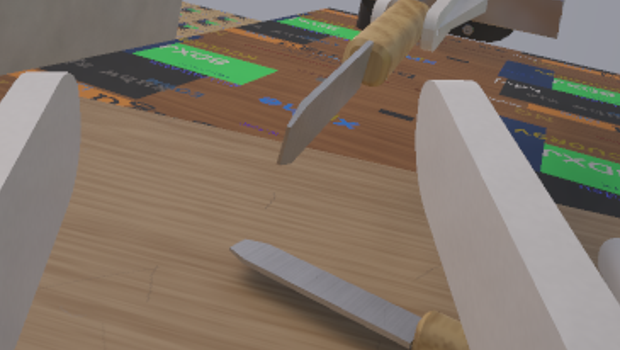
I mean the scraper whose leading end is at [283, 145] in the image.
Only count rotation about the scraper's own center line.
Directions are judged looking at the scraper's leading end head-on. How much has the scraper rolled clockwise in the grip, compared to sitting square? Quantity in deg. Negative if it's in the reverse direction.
+8
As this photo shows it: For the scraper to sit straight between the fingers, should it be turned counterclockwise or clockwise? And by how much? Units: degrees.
counterclockwise, 8°
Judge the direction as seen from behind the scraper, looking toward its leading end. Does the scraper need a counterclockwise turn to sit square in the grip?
no
